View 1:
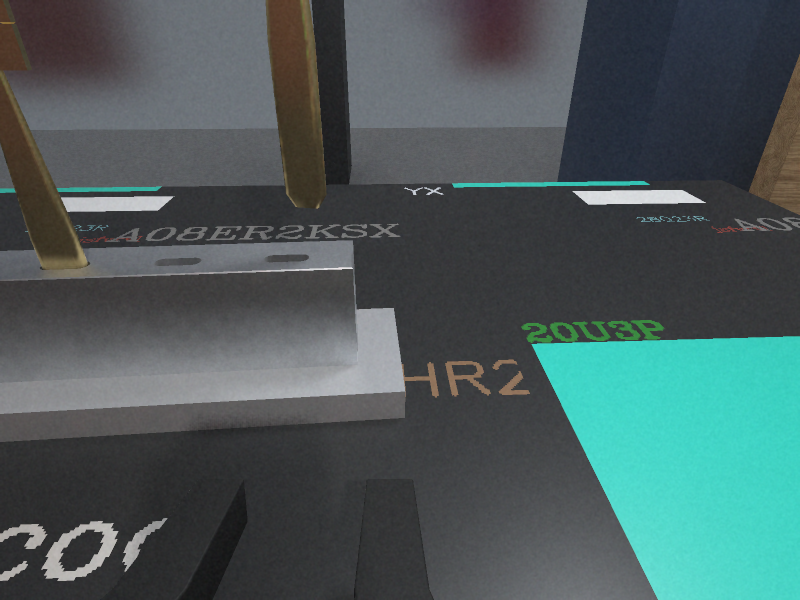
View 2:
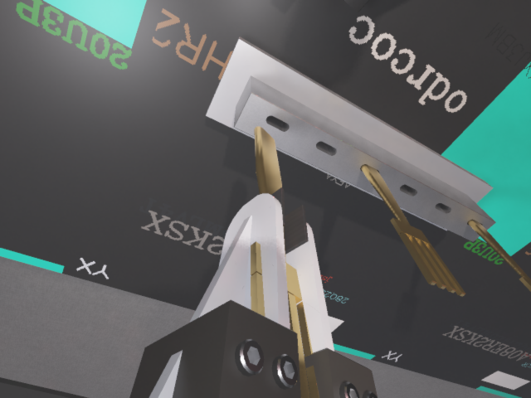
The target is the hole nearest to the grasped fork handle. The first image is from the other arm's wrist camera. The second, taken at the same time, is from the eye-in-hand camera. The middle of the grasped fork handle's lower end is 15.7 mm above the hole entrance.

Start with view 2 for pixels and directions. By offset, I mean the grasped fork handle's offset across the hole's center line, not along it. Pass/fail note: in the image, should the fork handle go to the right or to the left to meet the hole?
To the right

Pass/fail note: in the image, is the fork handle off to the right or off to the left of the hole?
Off to the left

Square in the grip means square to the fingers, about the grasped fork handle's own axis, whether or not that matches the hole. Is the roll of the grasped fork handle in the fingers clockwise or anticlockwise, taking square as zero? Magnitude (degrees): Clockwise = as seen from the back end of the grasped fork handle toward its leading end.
clockwise, 0.2 degrees

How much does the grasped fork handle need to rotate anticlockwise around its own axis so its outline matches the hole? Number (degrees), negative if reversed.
17.0
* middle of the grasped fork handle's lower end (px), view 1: [307, 206]
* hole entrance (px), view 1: [286, 258]
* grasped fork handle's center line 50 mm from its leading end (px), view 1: [288, 15]
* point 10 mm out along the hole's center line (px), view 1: [282, 228]
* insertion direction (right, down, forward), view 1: [0.00, 0.87, 0.49]
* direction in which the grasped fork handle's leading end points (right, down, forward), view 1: [0.00, 0.87, 0.49]
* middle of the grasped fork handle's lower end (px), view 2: [264, 132]
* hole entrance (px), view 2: [277, 123]
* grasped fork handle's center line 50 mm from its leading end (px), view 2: [269, 184]
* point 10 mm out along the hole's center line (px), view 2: [279, 130]
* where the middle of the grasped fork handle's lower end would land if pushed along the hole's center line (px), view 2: [263, 121]
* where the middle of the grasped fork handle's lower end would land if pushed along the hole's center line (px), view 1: [312, 253]
